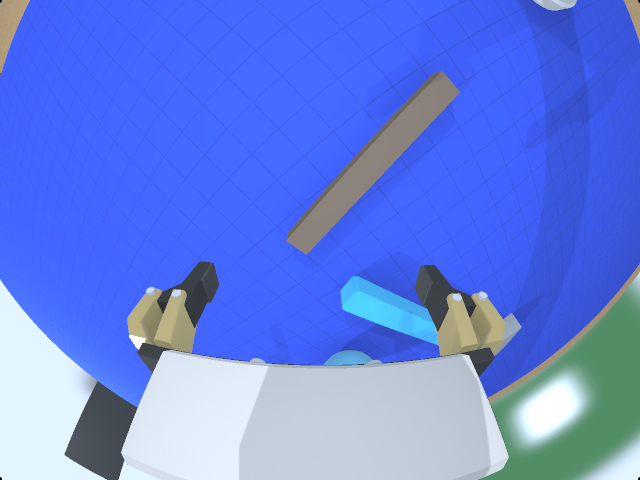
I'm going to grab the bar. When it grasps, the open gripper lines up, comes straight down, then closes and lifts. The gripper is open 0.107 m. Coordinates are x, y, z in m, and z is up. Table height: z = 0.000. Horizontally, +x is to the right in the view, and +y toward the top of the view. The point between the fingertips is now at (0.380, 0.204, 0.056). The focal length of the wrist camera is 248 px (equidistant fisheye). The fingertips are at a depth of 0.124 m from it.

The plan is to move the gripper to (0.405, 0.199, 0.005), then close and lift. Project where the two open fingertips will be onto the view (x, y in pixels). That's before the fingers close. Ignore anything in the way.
(275, 237) and (422, 239)

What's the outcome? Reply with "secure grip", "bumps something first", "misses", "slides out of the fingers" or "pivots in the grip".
secure grip

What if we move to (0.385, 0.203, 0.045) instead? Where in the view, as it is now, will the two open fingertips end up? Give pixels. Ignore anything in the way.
(230, 264) and (417, 266)

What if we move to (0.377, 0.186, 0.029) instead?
(231, 271) and (393, 273)

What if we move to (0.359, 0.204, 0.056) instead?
(183, 272) and (379, 278)
